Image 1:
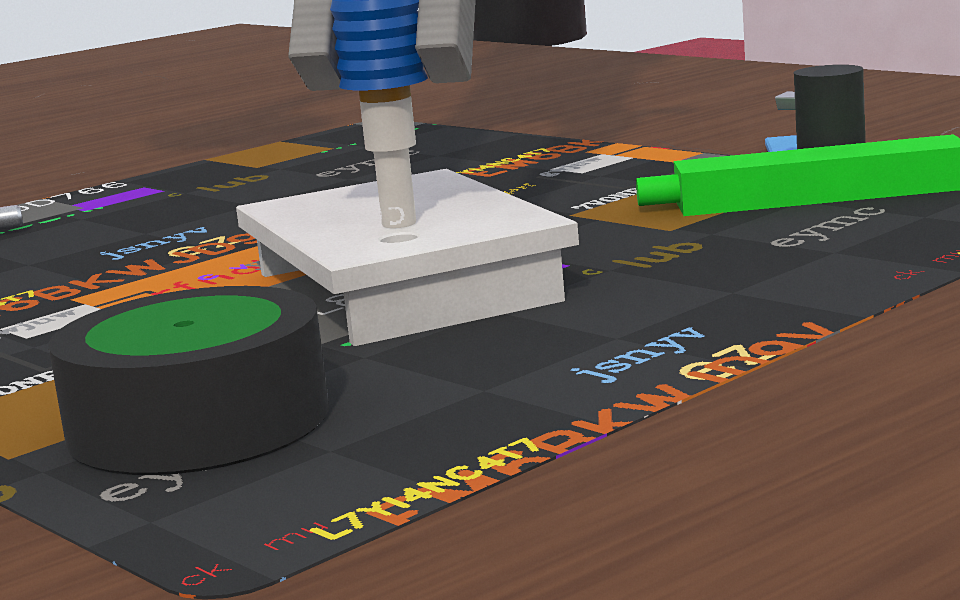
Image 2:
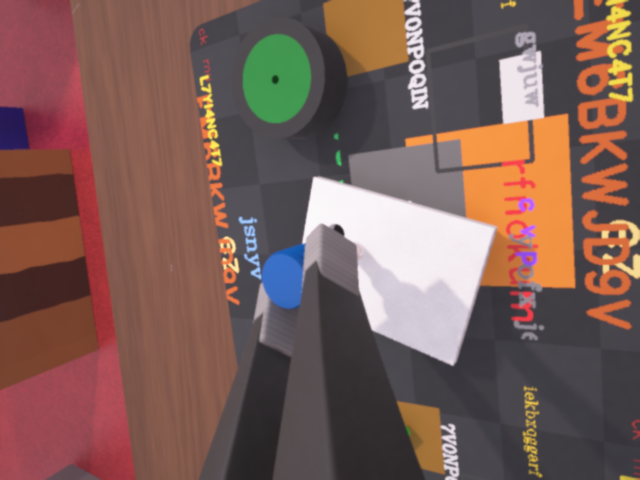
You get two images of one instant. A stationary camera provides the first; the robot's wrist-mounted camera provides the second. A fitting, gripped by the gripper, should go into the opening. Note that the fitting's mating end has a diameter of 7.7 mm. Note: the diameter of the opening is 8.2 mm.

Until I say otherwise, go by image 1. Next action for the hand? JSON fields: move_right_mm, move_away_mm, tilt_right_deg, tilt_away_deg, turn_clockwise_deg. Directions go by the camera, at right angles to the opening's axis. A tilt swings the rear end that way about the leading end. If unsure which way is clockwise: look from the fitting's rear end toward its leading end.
{"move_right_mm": -0.4, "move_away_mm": -11.5, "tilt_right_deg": 0, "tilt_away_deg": 1, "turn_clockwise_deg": 0}
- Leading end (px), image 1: (399,223)
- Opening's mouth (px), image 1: (398,237)
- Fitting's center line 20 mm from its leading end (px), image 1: (389,134)
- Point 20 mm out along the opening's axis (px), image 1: (388,145)
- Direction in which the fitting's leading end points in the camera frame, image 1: [0.09, 0.95, 0.29]
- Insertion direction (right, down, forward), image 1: [0.10, 0.96, 0.28]
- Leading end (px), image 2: (356,250)
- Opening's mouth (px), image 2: (335,233)
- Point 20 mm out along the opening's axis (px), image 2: (310,242)
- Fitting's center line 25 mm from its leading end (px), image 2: (324,264)
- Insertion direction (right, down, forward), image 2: [0.52, -0.18, 0.84]
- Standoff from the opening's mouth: 0.2 mm
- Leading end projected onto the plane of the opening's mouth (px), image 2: (356,250)
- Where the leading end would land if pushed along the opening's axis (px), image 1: (399,224)
